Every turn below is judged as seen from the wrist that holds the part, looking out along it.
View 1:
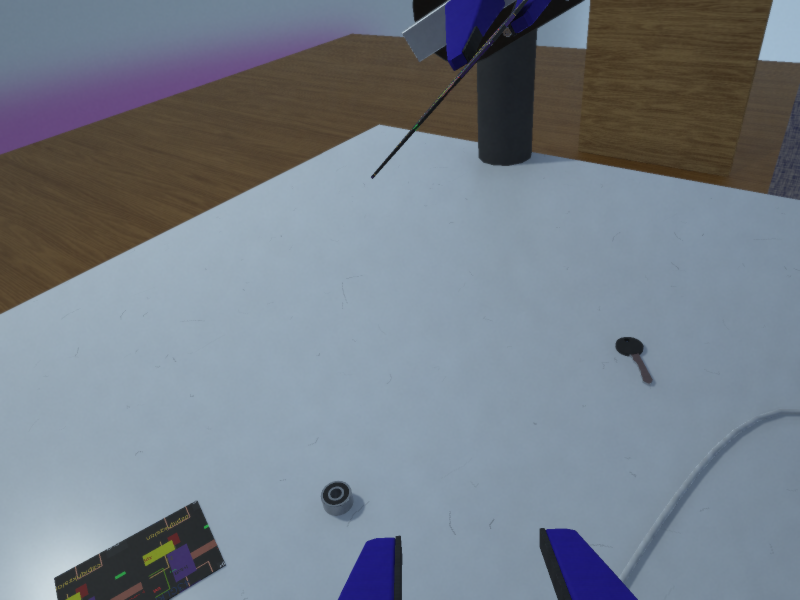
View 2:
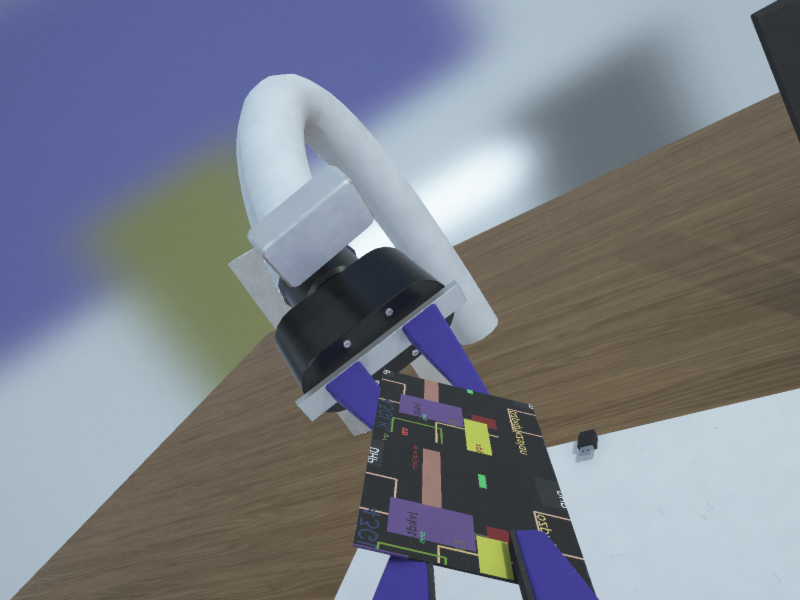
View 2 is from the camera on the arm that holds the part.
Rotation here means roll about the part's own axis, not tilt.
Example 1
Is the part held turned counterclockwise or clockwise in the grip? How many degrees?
clockwise, 17.4°
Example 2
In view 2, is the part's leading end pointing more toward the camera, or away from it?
away
